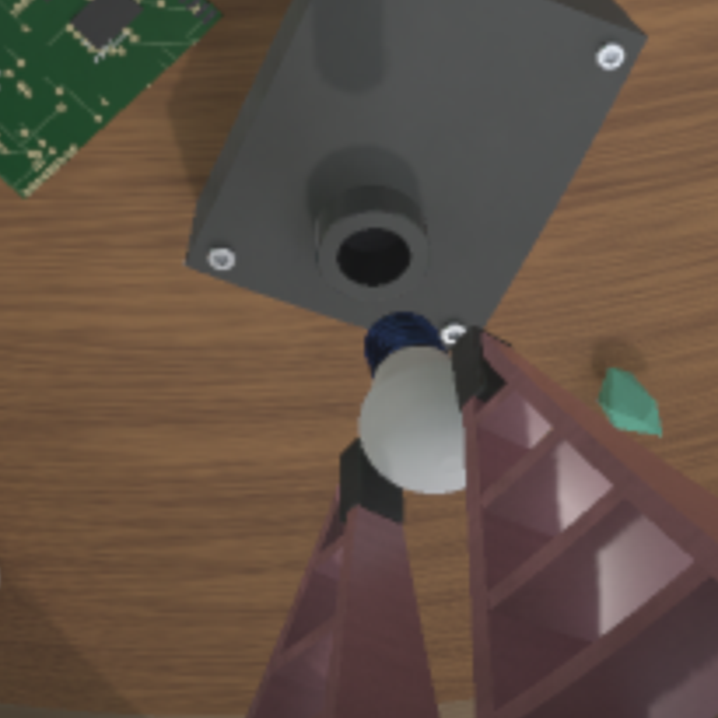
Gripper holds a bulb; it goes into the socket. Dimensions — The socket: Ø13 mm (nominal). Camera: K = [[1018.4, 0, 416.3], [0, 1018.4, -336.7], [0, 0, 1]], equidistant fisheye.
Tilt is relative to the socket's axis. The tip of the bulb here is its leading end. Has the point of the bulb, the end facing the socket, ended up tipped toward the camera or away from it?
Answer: Away from it
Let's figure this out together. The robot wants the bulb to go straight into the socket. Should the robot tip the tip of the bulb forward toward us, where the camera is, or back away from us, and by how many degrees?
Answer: Forward toward us, 8 degrees.
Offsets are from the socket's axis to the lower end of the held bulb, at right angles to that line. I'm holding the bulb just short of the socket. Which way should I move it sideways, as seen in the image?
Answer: Left.
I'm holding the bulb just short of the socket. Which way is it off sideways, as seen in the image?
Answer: Right.
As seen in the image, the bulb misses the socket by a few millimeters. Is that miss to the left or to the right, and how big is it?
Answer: To the right, 2.4 mm
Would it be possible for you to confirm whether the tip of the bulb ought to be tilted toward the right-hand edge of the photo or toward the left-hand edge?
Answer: It ought to be tilted toward the right-hand edge.
